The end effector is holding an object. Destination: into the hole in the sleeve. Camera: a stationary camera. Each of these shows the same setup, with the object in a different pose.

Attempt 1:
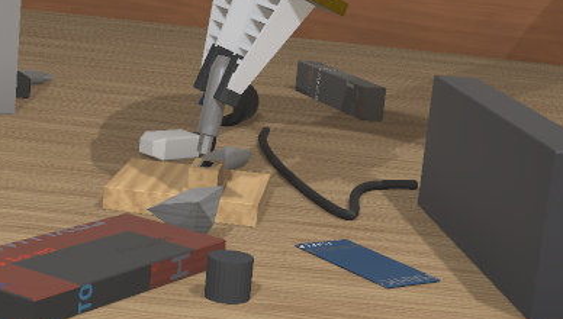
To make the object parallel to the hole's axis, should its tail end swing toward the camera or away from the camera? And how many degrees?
toward, 9°
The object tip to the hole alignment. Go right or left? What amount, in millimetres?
right, 2 mm
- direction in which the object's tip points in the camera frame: [-0.22, 0.97, 0.08]
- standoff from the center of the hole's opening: 8 mm

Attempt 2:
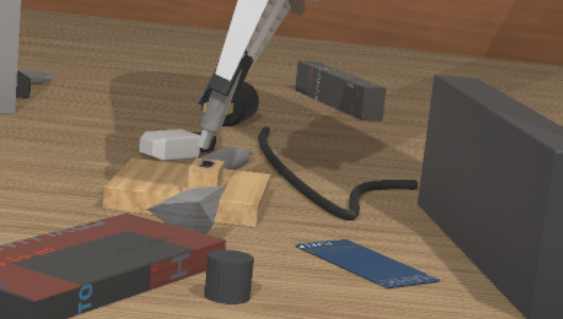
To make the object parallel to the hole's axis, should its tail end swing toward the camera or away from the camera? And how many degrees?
toward, 6°
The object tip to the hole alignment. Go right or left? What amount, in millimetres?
right, 3 mm
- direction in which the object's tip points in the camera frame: [-0.34, 0.93, 0.11]
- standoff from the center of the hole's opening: 8 mm

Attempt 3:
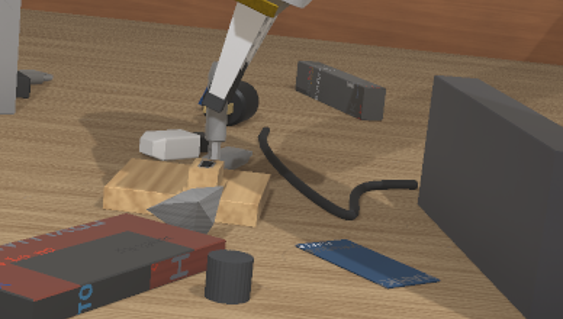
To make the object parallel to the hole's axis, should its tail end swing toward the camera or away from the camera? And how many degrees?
toward, 6°
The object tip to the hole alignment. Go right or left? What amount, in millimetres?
left, 3 mm
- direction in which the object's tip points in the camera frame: [-0.06, 0.99, 0.14]
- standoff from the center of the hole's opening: 2 mm

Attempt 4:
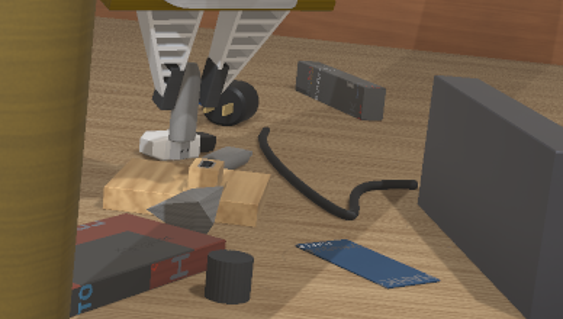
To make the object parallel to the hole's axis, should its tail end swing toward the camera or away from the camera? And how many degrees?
toward, 3°
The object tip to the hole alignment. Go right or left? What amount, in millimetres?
right, 13 mm
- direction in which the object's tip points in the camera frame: [-0.11, 0.98, 0.19]
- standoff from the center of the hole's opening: 1 mm

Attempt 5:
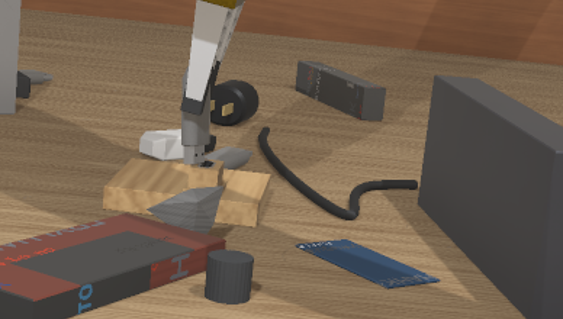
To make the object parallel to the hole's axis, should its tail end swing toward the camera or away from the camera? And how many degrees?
toward, 4°
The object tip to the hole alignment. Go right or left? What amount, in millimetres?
right, 6 mm
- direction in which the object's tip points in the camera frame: [-0.03, 0.99, 0.17]
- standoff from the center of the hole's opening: 1 mm

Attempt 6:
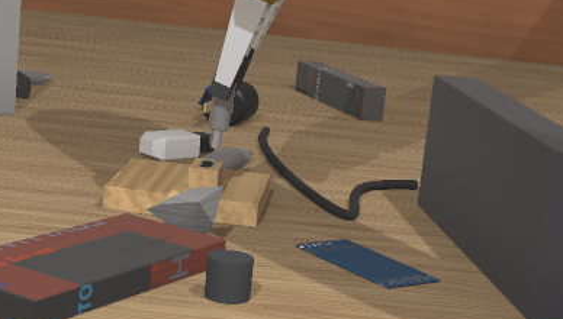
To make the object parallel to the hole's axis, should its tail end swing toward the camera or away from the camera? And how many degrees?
toward, 2°
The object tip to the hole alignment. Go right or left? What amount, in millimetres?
left, 3 mm
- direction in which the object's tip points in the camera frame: [-0.18, 0.96, 0.20]
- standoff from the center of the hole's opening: 9 mm

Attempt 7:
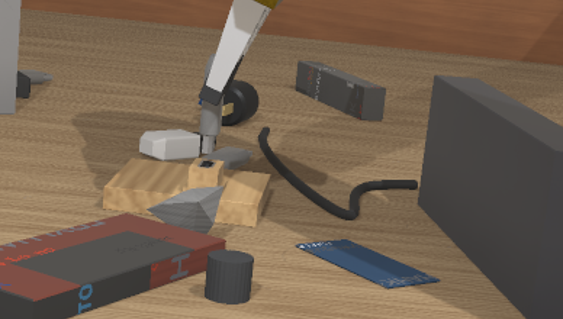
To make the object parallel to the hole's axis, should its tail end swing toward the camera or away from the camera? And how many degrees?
0°
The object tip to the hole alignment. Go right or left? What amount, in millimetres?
0 mm
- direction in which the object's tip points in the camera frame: [-0.10, 0.97, 0.24]
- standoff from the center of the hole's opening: 6 mm
